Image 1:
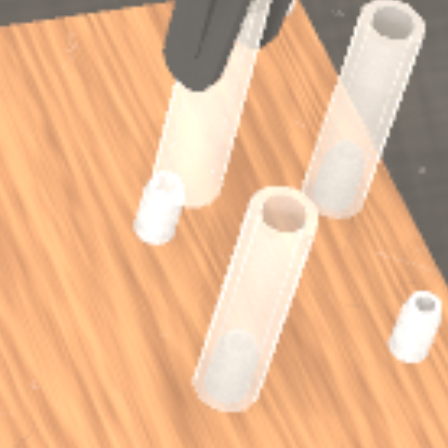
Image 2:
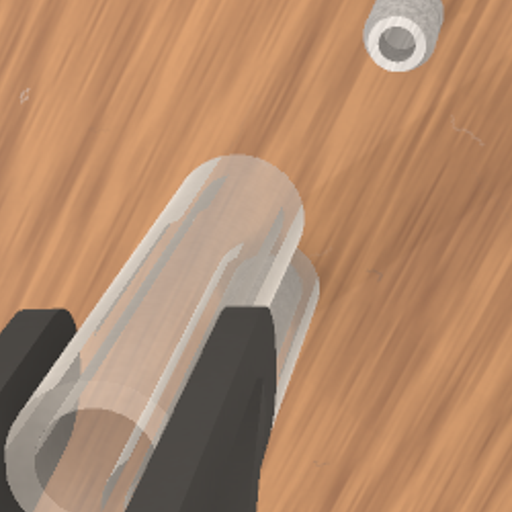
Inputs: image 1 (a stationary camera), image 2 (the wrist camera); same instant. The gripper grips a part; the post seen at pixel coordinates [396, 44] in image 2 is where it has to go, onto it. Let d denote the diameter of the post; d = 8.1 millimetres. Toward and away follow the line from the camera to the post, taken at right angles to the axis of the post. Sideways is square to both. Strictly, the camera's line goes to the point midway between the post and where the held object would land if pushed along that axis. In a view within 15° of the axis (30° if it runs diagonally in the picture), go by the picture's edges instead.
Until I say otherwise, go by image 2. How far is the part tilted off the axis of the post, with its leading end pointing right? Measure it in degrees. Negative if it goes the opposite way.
1
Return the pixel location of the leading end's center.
(240, 214)
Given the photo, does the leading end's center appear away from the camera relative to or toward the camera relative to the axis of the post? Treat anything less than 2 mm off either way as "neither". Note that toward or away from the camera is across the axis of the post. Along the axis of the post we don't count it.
away
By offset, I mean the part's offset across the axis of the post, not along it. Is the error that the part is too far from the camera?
Yes
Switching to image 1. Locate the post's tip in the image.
(167, 184)
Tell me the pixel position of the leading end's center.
(186, 182)
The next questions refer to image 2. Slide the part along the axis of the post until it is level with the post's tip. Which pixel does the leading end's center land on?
(277, 143)
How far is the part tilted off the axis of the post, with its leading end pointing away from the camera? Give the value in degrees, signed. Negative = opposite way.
1
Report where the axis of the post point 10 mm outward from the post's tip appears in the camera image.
(386, 70)
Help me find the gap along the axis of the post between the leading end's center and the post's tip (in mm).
21.4
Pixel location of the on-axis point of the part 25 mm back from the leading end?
(181, 316)
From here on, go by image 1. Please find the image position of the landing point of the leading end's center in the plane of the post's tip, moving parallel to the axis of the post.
(164, 255)
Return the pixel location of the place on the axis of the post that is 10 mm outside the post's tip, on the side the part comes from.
(176, 150)
